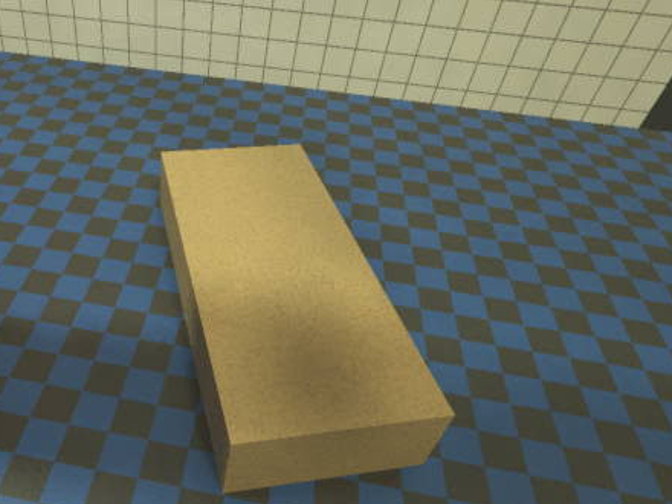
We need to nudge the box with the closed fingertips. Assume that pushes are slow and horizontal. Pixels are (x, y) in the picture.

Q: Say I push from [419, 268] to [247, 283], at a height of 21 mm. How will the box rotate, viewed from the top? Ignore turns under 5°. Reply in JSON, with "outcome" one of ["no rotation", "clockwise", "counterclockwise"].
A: {"outcome": "no rotation"}
